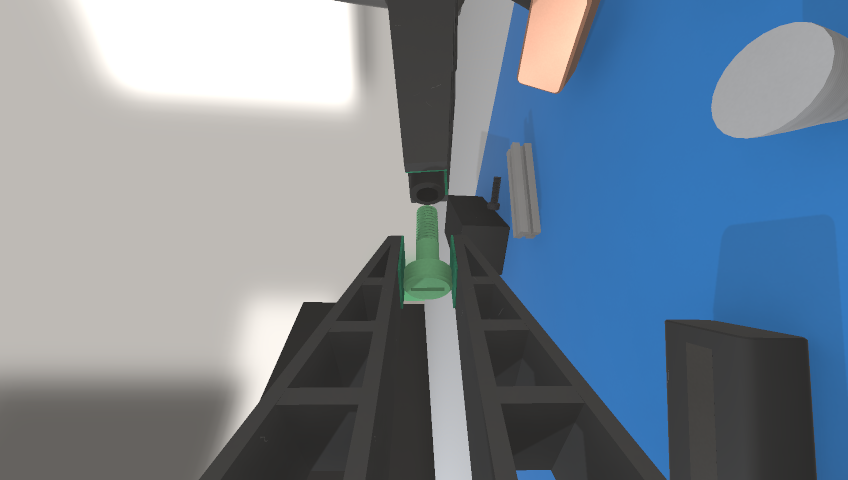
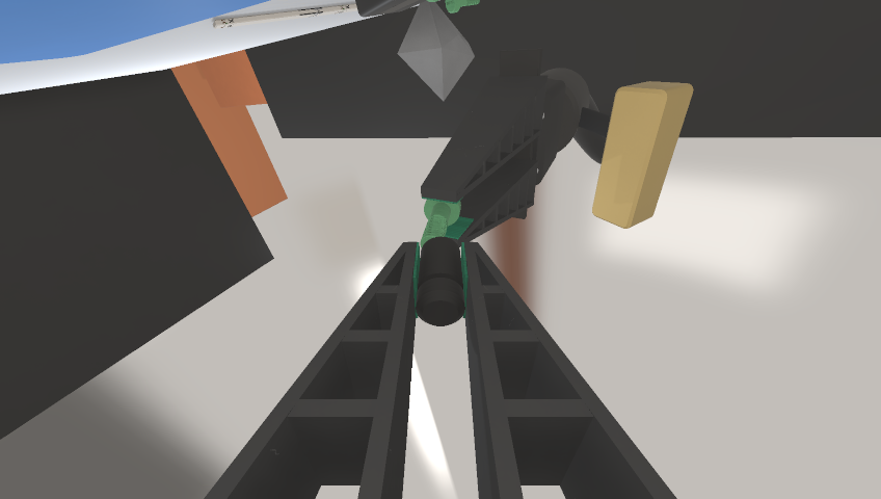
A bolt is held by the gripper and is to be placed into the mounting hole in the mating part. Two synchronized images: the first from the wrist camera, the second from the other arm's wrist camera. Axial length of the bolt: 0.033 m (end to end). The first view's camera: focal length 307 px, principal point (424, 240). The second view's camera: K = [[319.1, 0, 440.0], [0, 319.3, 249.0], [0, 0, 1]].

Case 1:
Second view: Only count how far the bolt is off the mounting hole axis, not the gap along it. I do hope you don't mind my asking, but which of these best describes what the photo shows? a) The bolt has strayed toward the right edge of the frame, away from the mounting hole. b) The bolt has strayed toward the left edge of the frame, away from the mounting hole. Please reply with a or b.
b
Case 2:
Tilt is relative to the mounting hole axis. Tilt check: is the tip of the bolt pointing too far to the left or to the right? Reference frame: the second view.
left
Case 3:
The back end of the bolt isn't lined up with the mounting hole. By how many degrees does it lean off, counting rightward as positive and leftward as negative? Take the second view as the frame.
+8°
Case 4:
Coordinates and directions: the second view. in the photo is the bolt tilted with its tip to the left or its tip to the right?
left
